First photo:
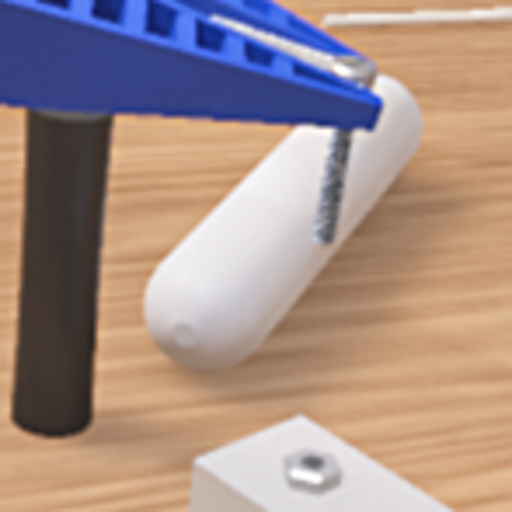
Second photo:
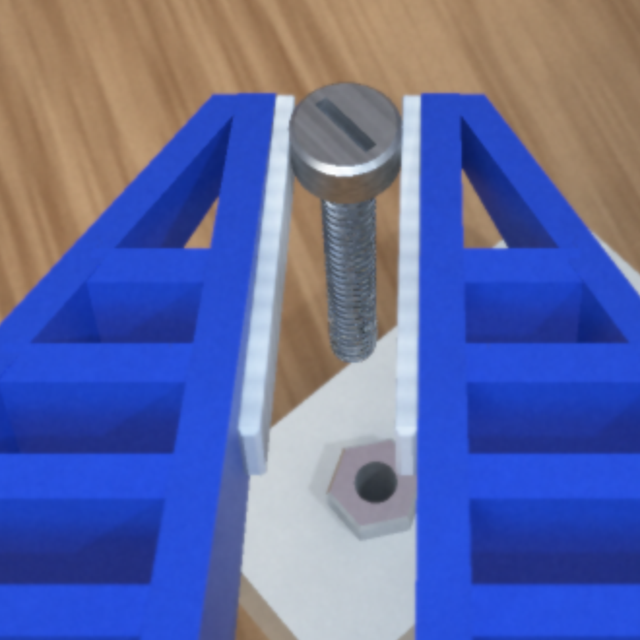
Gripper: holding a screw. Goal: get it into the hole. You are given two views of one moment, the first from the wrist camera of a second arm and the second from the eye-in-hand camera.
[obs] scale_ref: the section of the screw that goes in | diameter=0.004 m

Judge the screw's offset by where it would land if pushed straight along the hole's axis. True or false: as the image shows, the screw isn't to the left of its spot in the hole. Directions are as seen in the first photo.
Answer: False

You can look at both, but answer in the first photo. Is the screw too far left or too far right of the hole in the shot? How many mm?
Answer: Left, 4 mm

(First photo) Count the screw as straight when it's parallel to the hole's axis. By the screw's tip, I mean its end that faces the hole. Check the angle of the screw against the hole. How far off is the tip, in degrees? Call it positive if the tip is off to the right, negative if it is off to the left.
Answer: -2.1°

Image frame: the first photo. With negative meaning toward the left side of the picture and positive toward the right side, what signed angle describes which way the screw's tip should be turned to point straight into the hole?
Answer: +2.1°

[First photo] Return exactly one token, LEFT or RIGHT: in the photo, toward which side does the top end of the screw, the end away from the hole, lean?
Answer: RIGHT
